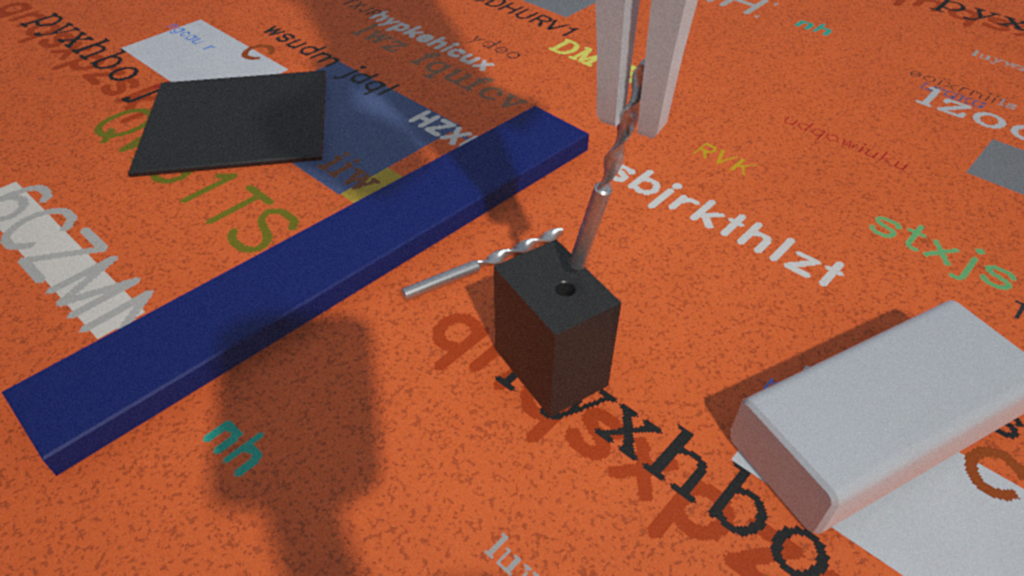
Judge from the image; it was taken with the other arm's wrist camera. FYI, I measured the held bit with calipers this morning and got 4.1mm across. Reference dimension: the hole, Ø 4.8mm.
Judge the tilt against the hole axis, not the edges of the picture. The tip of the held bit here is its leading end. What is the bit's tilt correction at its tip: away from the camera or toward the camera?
The tip needs 4° toward the camera.

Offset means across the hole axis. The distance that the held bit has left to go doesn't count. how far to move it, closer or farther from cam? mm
closer, 5 mm

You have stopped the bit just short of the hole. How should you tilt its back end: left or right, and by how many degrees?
Left, 10°

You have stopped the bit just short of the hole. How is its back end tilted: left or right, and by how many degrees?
Right, 10°

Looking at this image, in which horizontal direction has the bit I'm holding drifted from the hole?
To the right.
